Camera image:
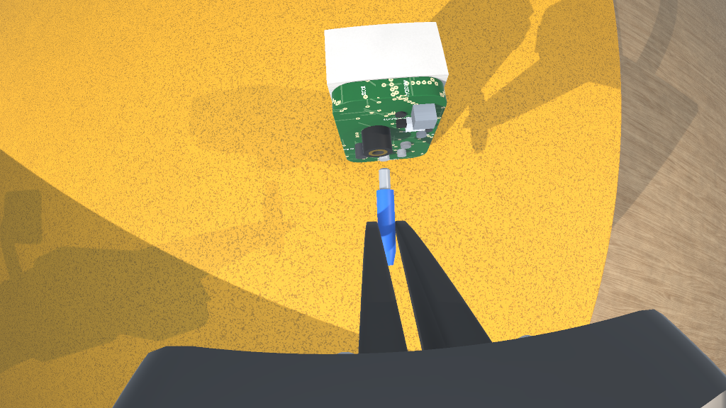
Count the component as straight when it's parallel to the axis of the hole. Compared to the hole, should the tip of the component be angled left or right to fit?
Left.

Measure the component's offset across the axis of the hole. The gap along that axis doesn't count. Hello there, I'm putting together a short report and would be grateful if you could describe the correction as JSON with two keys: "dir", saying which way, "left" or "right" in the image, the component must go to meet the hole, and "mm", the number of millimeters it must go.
{"dir": "left", "mm": 2.3}

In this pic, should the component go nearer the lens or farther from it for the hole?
Farther

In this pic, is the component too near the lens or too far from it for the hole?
Too near
